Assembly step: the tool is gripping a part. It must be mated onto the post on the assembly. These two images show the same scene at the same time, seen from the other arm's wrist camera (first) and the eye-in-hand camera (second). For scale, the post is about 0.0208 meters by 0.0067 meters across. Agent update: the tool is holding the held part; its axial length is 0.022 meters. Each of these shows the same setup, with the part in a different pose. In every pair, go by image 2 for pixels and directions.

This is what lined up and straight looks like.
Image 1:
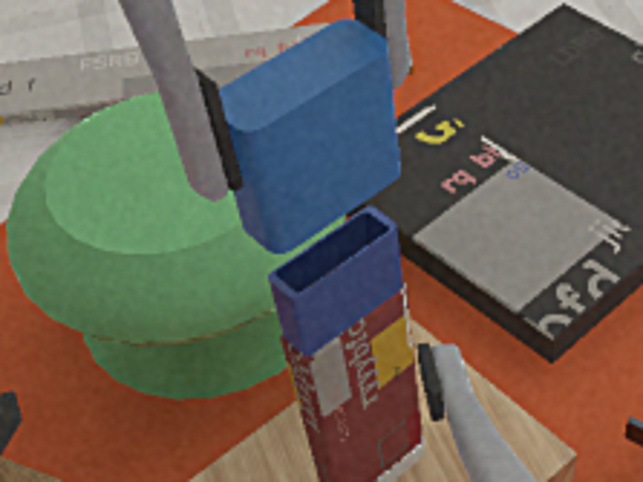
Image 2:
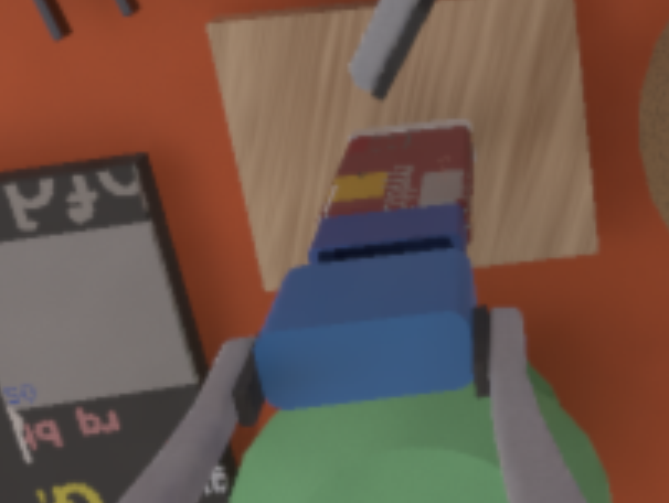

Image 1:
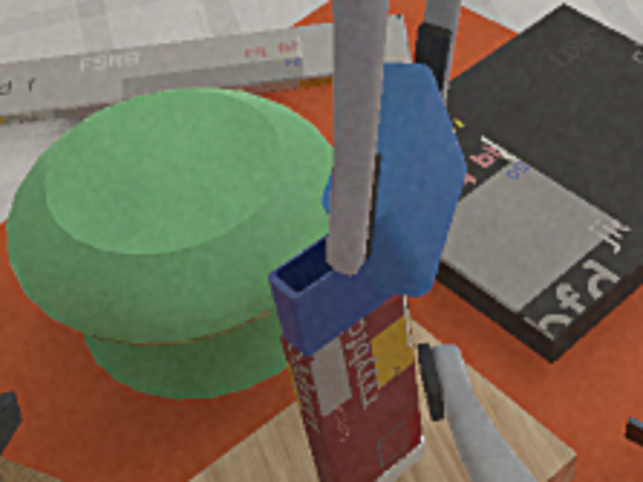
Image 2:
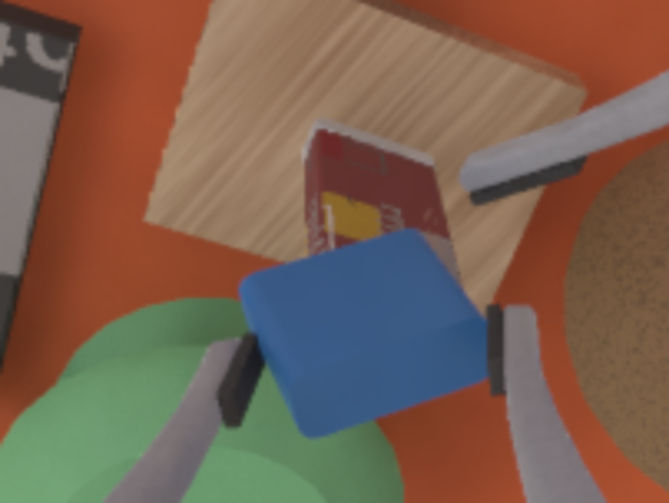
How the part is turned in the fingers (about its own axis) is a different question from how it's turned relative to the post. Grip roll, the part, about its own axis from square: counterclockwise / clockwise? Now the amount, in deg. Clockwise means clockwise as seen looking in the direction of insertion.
Clockwise, 2 degrees
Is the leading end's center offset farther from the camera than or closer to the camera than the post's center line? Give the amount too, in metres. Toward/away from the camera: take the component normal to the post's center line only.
Closer, 0.0117 m
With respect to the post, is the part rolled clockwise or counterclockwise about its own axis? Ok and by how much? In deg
Counterclockwise, 29 degrees
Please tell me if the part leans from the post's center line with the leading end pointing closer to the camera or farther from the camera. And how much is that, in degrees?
Closer, 6 degrees
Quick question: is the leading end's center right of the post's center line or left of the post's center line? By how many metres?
Left, 0.0064 m
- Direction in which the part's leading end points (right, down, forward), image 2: [-0.48, -0.54, 0.69]
